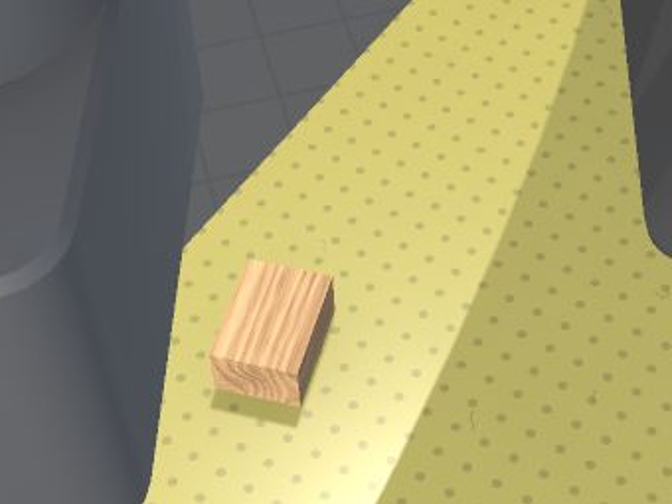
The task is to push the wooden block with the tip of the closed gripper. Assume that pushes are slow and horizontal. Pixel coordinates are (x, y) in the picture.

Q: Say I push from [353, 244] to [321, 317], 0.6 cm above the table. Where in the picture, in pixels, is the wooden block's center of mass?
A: [274, 332]

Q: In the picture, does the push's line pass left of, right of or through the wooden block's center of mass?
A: Right of it

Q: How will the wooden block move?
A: It slides, and turns clockwise by about 25° (seen from above).
